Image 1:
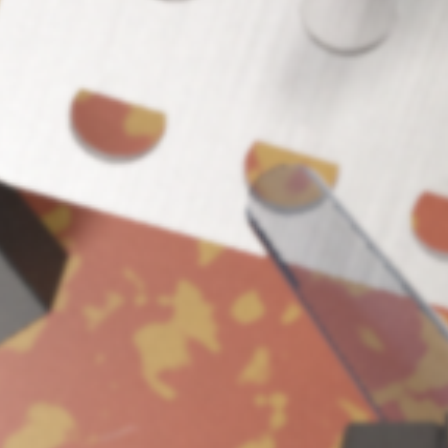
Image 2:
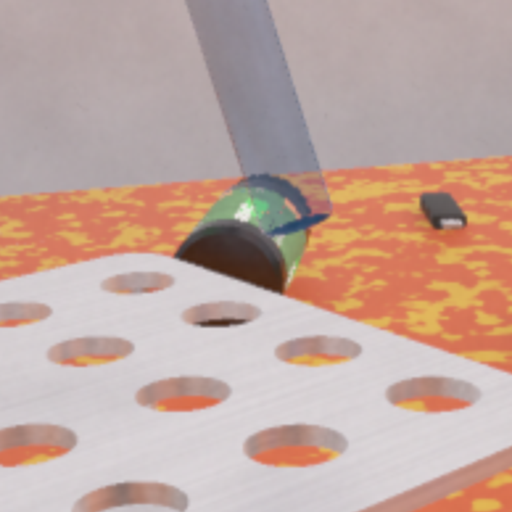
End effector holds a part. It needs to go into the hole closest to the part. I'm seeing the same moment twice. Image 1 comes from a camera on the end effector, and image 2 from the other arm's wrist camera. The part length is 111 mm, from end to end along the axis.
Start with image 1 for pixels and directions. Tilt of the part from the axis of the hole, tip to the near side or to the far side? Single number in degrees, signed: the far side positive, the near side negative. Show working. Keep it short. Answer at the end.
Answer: Tip at (285, 203)
50 mm back along its center line: (379, 326)
If it were straight, that would be at (275, 367)
The difference has a component of 35.8 px to the near side
At about 7.03 px/mm, that's 35.8 / 7.03 = 5.1 mm
Its tail end leans asin(5.1 / 50) = 6° that way, so its tip points to the far side
=> +6
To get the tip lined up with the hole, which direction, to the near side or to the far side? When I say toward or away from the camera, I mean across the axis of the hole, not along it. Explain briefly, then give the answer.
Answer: Image 1: tip at (285, 203), hole at (291, 170)
Image 2: tip at (298, 224), hole at (318, 350)
Let g be the gap along the axis, d the offset away from image 1's camera, and s the offset to the right in image 1
s ≈ -0.6 mm
In image 1 it looks 5.1 mm out along the axis: 0.4 g + 0.92 d = 5.1
In image 2 it looks 22.5 mm out along the axis: 0.94 g + 0.28 d + 0.2 s = 22.5
Solving: g = 25.7 mm, d = -5.7 mm
=> Far side
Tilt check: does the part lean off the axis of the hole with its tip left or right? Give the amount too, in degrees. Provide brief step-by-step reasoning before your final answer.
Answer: Tip at (285, 203)
50 mm back along its center line: (379, 326)
If it were straight, that would be at (275, 367)
The difference has a component of 101.3 px right
At about 7.77 px/mm, that's 101.3 / 7.77 = 13.0 mm
Its tail end leans asin(13.0 / 50) = 15° that way, so its tip points left
=> 15° left
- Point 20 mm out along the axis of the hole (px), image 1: (288, 221)
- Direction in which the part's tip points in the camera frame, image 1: [-0.38, -0.16, 0.91]
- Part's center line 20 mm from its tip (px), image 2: (264, 118)
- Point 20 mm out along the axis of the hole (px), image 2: (314, 247)
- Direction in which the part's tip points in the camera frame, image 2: [0.29, 0.93, 0.21]
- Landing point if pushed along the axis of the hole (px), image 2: (303, 360)
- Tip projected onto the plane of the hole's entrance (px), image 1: (289, 139)
